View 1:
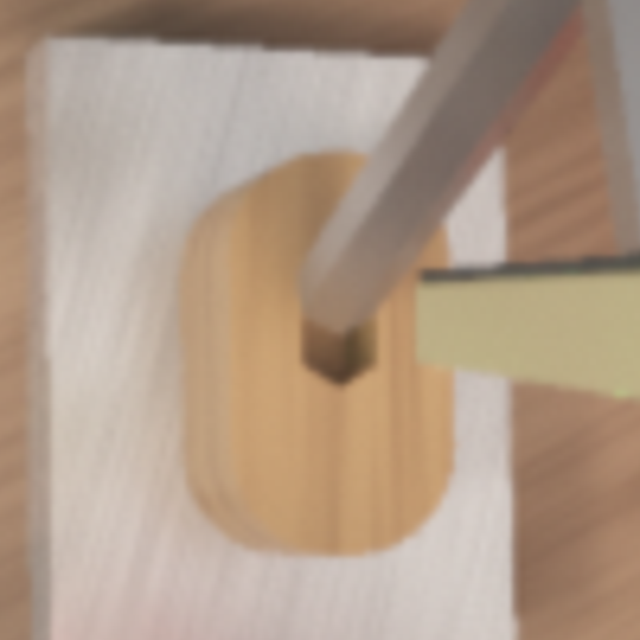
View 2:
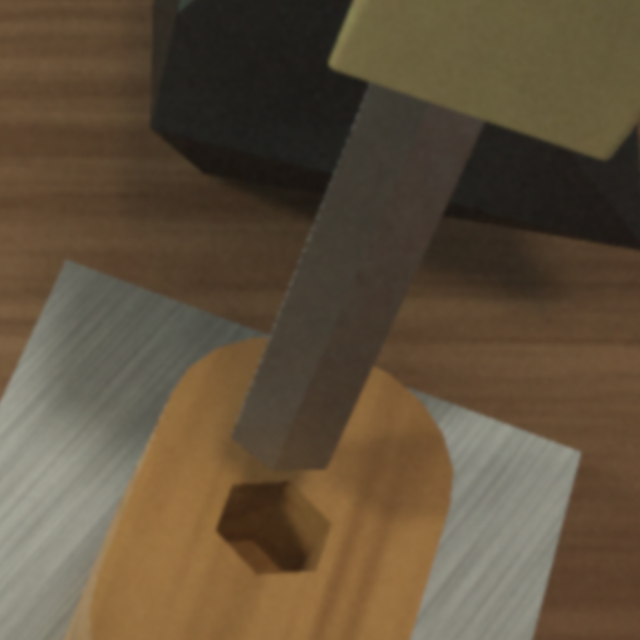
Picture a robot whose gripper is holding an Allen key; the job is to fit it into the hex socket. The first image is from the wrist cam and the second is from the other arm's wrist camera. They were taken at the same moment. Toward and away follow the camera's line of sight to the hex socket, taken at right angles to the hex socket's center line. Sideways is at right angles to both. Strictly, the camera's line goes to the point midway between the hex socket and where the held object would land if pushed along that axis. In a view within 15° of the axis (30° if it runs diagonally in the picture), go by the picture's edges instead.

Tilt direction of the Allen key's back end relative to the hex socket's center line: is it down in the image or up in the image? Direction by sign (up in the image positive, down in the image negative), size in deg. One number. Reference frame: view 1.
16
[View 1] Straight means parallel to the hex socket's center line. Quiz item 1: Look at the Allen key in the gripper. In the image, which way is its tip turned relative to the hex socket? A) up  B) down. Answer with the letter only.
B
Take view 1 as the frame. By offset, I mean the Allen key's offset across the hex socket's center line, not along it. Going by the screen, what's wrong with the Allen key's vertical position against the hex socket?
It's high
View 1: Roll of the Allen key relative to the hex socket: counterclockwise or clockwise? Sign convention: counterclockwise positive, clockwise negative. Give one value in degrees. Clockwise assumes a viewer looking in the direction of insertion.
0
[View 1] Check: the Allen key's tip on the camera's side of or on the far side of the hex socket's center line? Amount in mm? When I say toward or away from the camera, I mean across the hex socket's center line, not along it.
camera's side, 1.2 mm
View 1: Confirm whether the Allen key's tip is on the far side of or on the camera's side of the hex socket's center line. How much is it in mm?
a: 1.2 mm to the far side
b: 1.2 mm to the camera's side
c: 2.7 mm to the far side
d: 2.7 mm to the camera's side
b
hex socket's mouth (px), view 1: x=339, y=341
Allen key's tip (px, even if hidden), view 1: x=335, y=295
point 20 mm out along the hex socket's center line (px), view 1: x=409, y=324
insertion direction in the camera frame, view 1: [-0.42, 0.08, 0.91]
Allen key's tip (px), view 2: x=281, y=442
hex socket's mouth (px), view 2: x=273, y=527
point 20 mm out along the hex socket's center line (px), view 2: x=359, y=392
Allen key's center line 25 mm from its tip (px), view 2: x=392, y=181
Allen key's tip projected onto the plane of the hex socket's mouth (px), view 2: x=260, y=477
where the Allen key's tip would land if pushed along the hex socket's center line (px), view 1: x=317, y=300
